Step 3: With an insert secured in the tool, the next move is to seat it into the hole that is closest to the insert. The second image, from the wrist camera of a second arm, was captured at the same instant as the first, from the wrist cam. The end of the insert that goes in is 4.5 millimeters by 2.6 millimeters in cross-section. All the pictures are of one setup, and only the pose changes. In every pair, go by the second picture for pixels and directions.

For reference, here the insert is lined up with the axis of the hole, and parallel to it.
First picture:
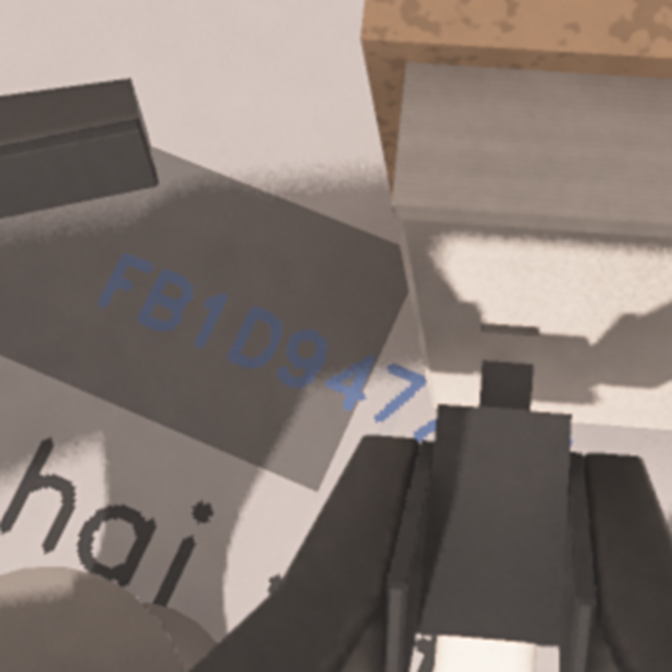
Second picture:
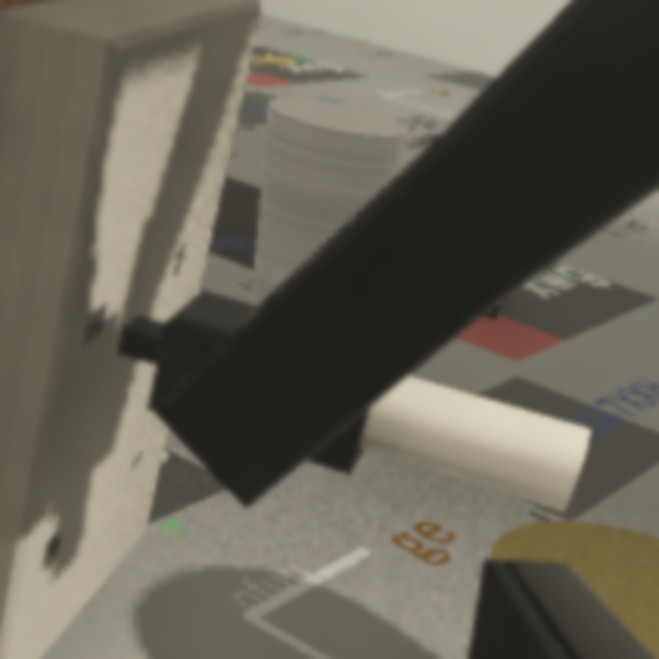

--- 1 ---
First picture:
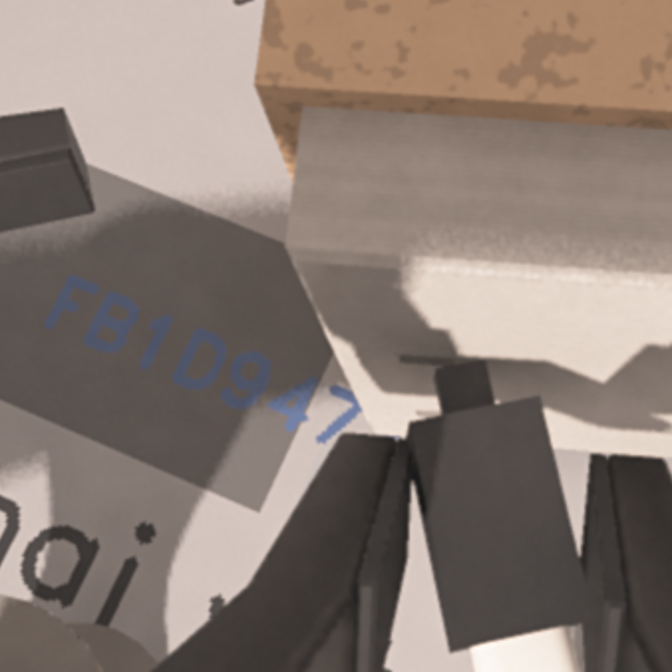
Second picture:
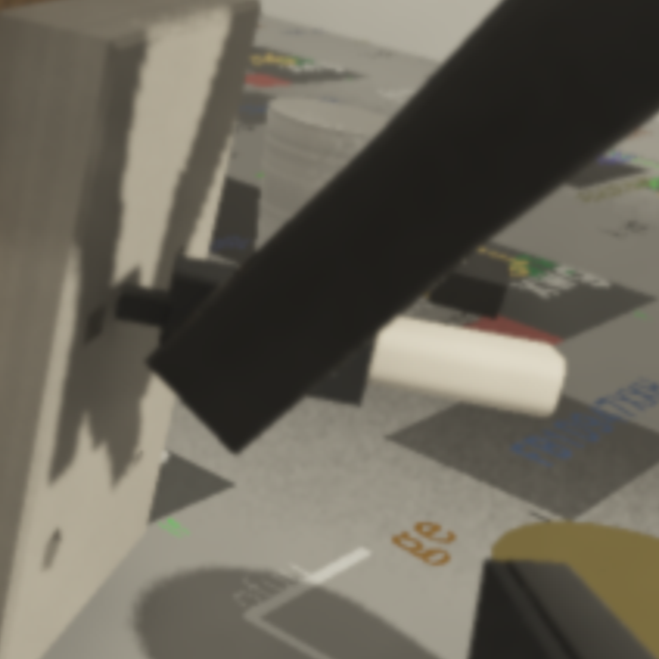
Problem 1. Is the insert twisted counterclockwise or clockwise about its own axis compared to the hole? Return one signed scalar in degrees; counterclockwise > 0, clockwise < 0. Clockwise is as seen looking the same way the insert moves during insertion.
-6
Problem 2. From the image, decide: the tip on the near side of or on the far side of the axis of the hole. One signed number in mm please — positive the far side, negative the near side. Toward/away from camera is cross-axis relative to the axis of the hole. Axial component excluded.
2

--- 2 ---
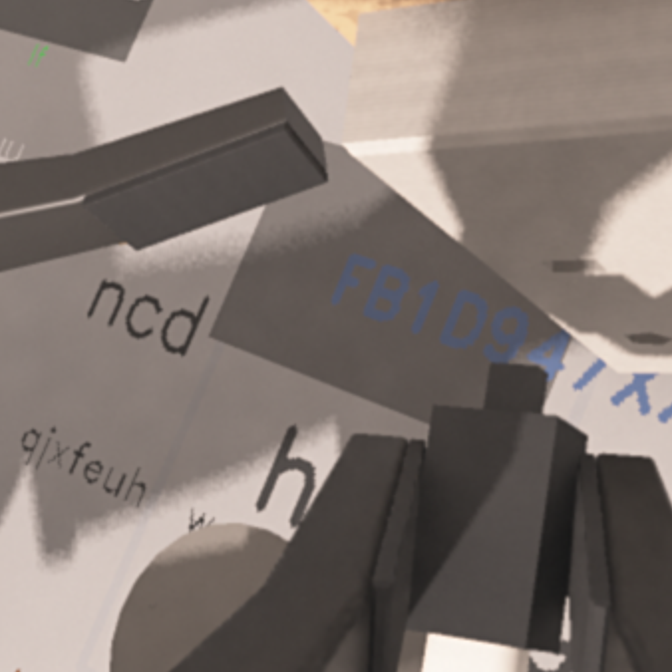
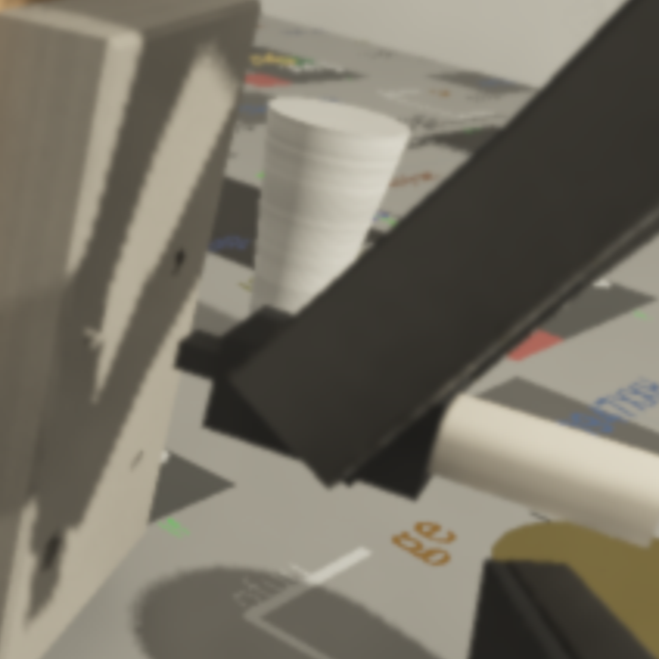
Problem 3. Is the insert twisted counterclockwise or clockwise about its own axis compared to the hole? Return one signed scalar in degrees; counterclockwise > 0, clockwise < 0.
-1
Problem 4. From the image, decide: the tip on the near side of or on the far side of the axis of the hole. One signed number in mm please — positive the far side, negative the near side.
-4

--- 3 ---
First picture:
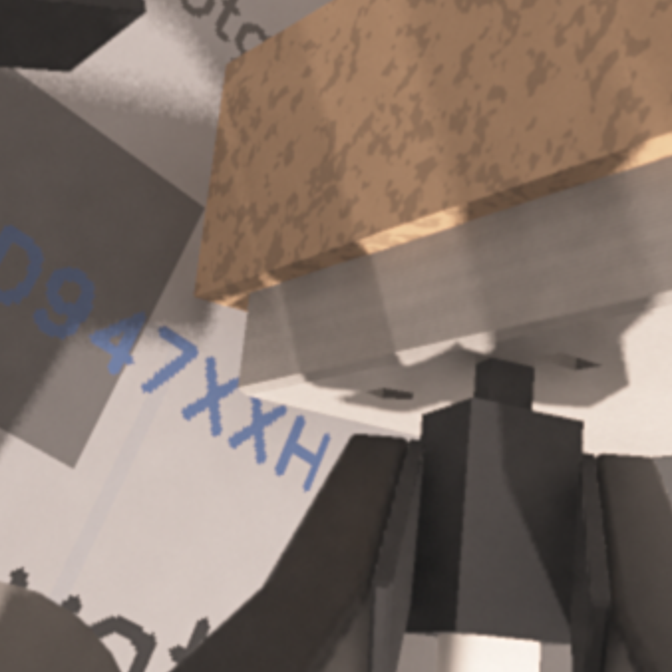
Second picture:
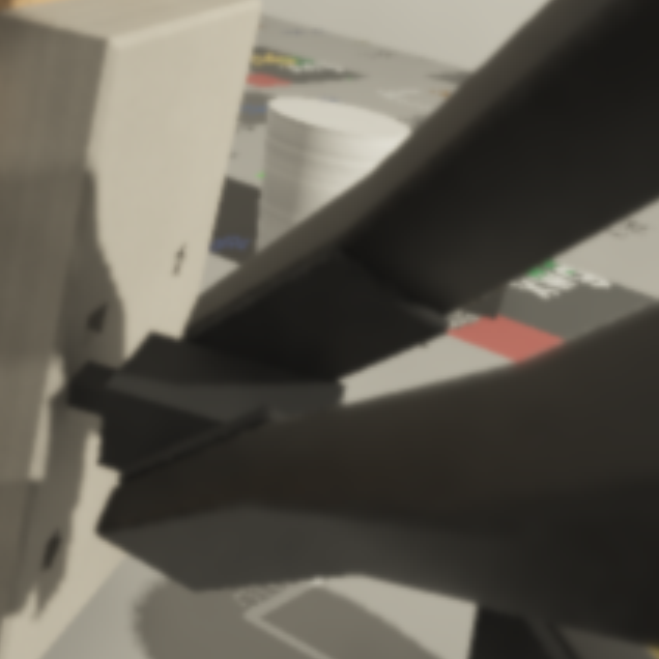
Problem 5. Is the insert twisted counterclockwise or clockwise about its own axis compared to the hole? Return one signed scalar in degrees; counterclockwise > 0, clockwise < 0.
11
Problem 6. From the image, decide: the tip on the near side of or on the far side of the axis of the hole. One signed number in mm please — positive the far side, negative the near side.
-1

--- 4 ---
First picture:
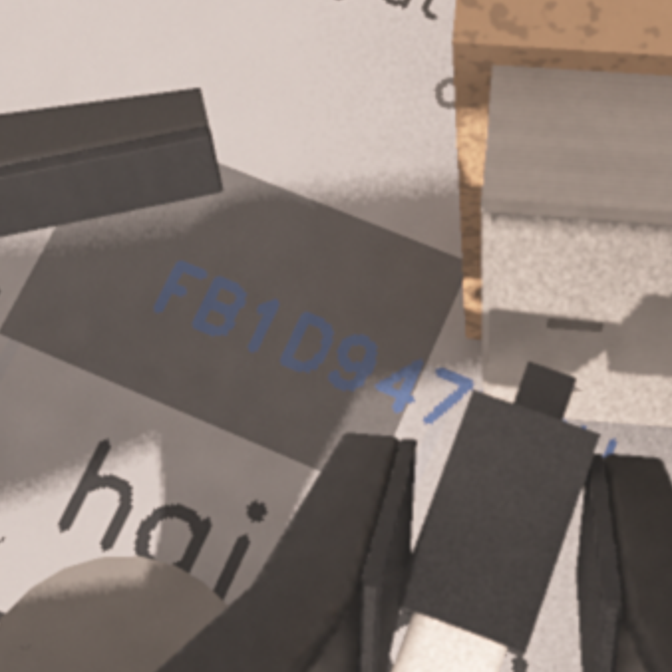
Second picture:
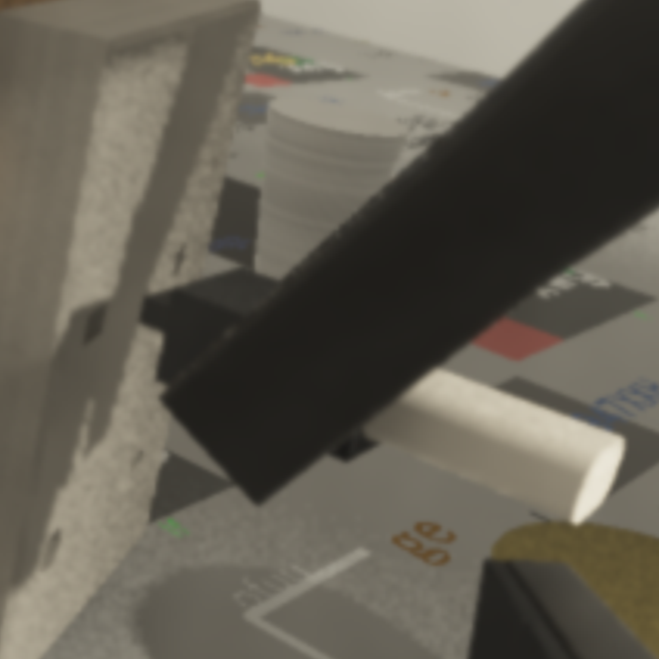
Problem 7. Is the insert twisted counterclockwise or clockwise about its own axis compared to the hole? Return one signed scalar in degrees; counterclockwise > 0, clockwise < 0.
0
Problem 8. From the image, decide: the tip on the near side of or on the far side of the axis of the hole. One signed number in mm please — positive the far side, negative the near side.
-3

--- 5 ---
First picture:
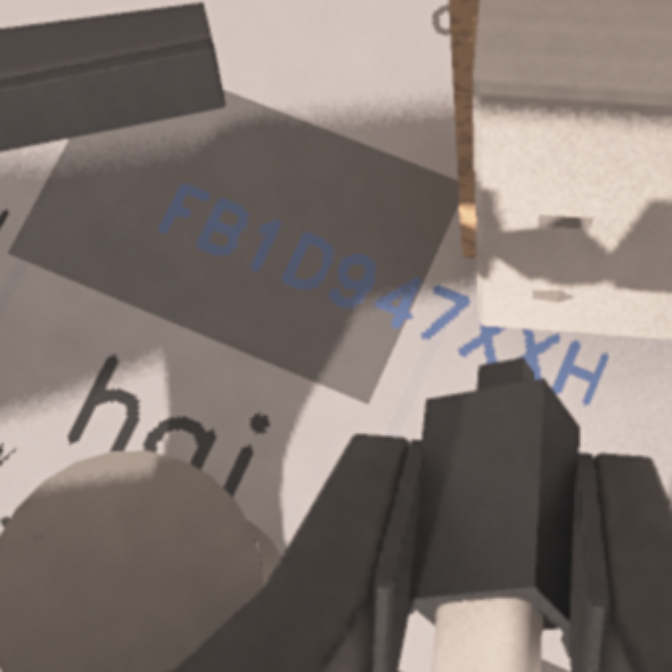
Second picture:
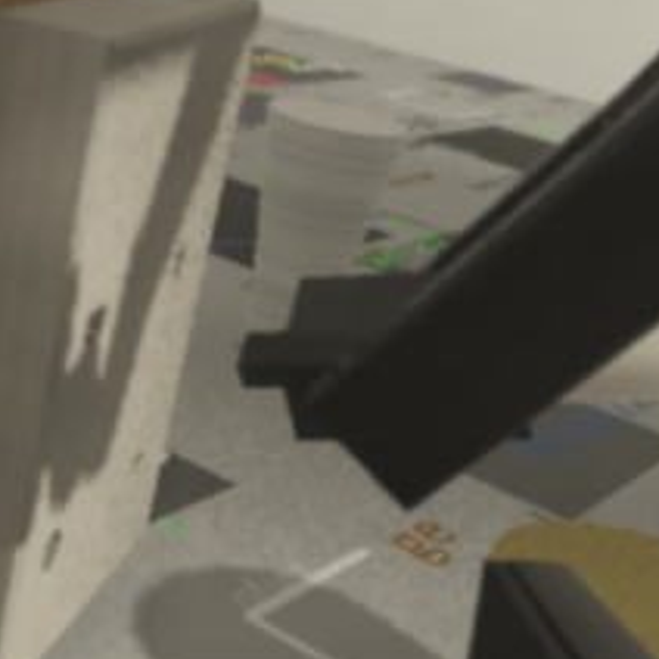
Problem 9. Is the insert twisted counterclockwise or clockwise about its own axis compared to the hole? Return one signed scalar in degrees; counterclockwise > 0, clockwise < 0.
25
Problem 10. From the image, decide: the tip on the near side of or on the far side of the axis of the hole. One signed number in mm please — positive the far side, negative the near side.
-5
